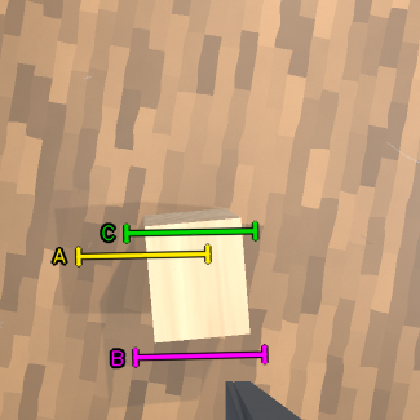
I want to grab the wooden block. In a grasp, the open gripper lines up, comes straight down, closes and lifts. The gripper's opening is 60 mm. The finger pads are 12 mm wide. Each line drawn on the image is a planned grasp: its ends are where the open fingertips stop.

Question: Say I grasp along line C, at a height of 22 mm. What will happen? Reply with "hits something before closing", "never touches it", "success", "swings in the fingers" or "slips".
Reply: success
